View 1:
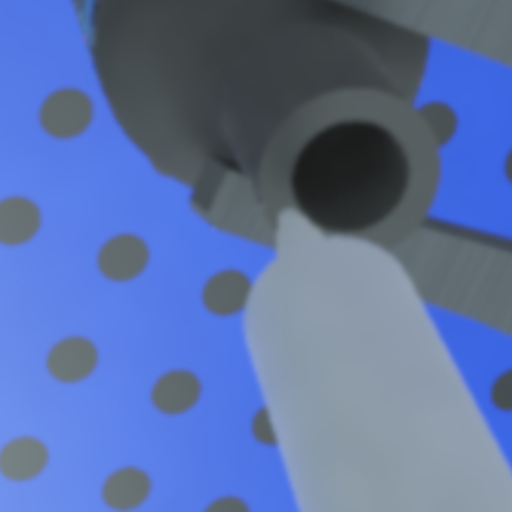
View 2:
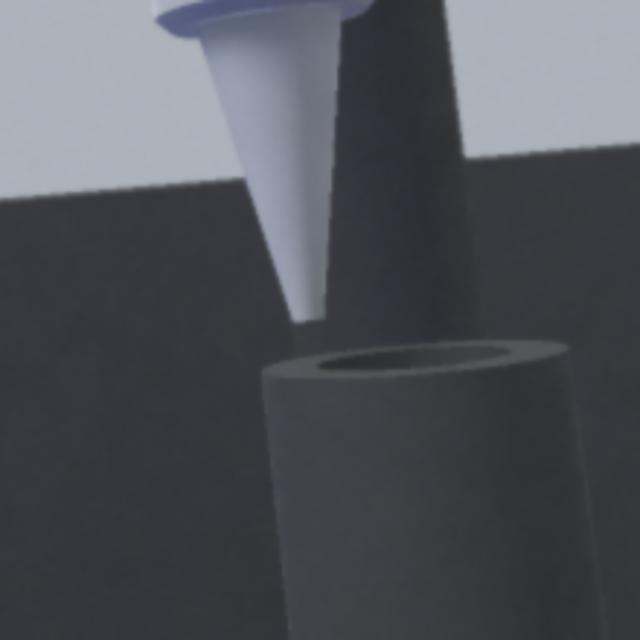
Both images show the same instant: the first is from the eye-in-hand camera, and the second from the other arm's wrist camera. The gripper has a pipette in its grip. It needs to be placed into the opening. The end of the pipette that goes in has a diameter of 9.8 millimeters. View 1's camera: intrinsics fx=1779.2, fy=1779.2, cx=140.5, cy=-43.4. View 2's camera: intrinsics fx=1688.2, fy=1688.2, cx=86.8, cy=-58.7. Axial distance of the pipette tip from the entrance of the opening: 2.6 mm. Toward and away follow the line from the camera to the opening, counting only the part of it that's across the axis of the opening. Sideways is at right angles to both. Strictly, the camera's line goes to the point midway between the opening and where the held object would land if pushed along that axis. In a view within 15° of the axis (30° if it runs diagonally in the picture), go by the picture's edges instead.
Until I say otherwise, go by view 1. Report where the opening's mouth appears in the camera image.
[350, 176]
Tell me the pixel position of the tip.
[288, 217]
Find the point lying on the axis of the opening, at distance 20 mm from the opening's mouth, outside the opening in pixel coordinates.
[406, 264]
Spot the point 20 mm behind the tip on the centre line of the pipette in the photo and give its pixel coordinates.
[328, 312]
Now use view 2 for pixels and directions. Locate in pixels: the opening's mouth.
[412, 358]
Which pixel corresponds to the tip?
[308, 319]
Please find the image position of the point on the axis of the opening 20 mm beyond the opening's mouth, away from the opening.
[373, 37]
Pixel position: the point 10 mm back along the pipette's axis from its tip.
[287, 165]
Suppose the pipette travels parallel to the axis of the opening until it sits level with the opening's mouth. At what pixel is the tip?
[313, 360]
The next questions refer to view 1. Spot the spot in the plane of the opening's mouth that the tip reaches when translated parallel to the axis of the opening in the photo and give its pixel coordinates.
[283, 207]
